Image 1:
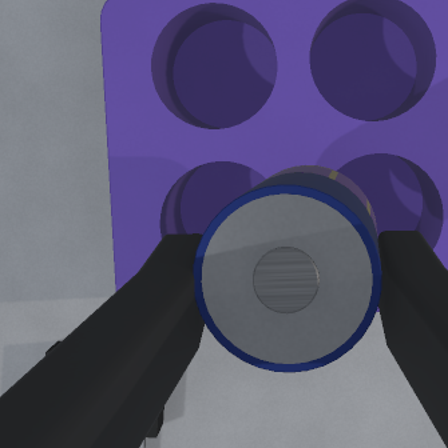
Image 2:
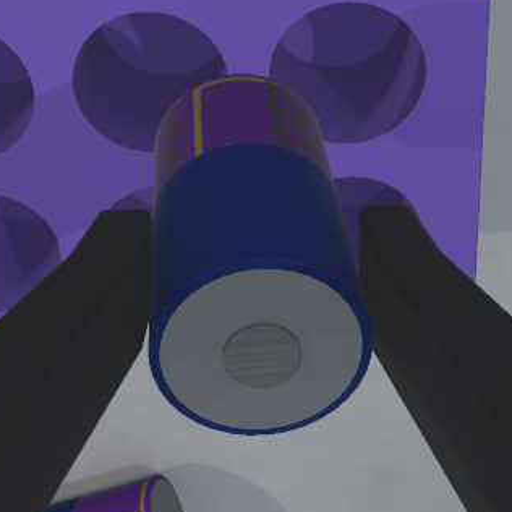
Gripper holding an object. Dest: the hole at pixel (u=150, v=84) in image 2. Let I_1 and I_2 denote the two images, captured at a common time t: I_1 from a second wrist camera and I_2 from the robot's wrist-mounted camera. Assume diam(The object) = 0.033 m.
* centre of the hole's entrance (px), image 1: (380, 216)
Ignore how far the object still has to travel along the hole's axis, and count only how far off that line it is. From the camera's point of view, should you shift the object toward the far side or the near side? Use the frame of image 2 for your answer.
The far side
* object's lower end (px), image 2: (238, 148)
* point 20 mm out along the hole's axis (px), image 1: (387, 224)
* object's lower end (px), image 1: (308, 232)
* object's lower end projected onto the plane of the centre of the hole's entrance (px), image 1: (307, 218)
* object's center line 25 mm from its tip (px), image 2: (246, 218)
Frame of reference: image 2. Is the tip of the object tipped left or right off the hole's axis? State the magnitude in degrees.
4 deg left
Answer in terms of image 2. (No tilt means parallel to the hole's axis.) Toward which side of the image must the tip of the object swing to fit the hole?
Right
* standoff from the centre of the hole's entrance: 30.2 mm
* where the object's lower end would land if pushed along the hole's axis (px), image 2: (241, 81)
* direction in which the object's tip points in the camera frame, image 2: [-0.07, -0.46, 0.89]
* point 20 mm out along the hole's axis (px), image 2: (142, 127)
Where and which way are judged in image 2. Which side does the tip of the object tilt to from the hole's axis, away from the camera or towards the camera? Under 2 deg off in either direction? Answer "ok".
ok
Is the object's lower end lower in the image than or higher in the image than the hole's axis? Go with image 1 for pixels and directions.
lower
